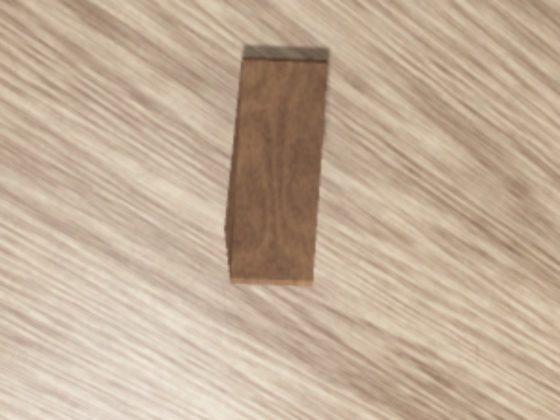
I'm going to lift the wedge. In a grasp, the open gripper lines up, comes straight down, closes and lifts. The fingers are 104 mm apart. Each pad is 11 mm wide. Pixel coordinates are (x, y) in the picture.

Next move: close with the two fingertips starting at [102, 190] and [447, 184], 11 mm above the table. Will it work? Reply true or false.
true
